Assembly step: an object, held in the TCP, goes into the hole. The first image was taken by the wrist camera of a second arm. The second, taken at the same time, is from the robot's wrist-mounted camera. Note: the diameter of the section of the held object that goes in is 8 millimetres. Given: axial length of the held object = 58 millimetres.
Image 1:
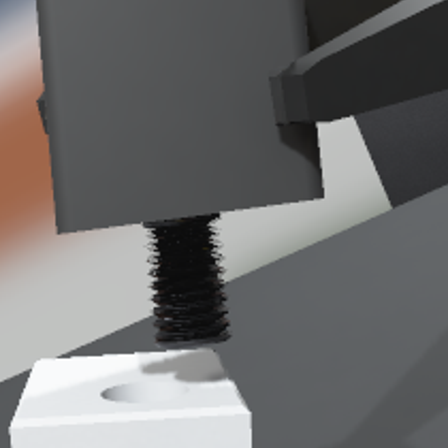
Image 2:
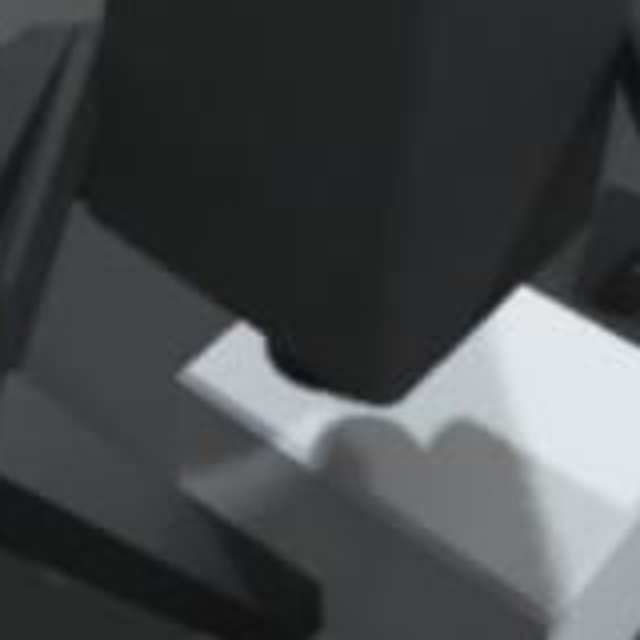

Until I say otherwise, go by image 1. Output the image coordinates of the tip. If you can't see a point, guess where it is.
[193, 341]
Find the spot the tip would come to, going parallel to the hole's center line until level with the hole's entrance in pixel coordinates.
[194, 387]
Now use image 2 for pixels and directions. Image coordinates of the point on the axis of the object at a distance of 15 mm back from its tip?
[346, 174]
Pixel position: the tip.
[322, 350]
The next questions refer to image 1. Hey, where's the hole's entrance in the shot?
[144, 391]
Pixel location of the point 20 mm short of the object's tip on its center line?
[173, 136]
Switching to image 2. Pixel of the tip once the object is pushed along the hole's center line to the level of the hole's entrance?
[320, 400]
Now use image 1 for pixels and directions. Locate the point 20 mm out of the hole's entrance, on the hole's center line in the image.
[133, 190]
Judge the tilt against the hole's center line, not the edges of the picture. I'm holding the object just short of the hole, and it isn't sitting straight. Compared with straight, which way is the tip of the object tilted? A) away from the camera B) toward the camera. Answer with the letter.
B
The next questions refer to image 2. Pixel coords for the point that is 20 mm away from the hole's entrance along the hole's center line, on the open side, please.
[373, 126]
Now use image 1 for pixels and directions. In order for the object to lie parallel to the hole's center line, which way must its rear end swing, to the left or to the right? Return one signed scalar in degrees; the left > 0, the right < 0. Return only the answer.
-3.1
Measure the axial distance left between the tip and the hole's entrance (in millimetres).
5
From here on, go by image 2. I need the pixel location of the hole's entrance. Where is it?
[362, 353]
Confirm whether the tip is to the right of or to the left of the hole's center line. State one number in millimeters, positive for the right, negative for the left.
-3
